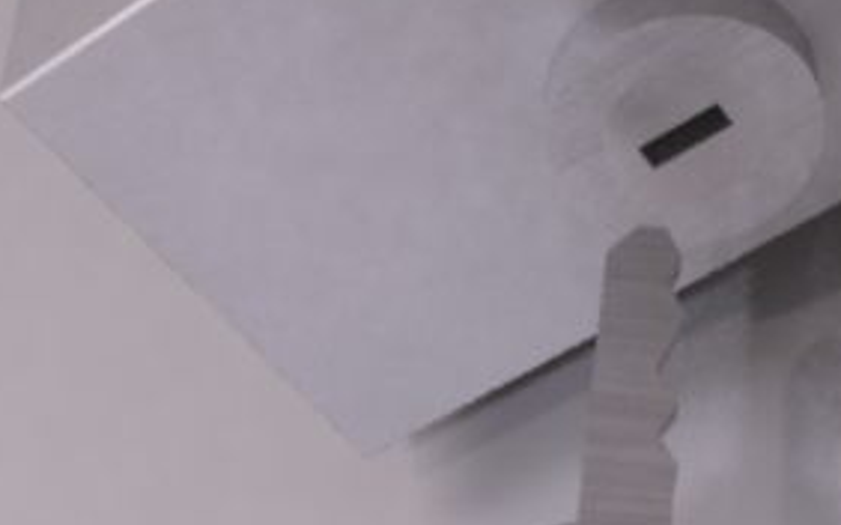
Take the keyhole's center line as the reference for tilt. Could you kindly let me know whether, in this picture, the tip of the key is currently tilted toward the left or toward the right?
The tip is tilted toward the right.
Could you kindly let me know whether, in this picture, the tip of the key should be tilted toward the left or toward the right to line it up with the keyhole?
The tip should be tilted toward the left.
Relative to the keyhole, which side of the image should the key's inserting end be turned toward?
Left
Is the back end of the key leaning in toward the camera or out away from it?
away
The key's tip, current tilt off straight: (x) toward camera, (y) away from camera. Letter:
x
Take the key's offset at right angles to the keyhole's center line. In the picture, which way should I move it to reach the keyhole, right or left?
right
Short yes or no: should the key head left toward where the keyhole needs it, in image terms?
No
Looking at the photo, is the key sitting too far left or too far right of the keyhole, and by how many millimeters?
Too far left, 3.4 mm
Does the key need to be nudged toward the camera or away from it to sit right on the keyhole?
Toward it
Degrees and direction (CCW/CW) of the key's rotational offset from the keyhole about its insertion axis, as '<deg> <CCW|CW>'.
36.1 CW
